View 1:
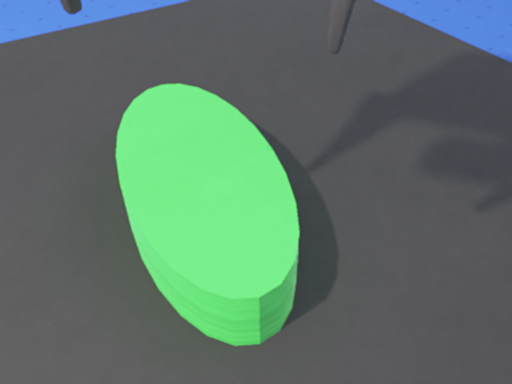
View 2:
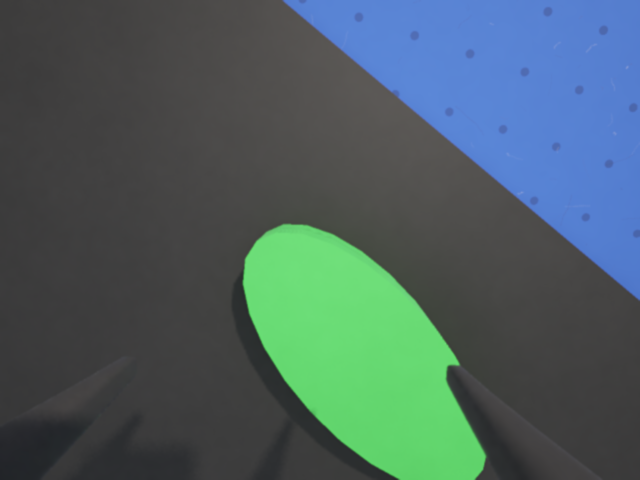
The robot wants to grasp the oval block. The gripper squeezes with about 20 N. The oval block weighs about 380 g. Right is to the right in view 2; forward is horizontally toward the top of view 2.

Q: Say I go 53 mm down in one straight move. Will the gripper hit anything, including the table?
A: No
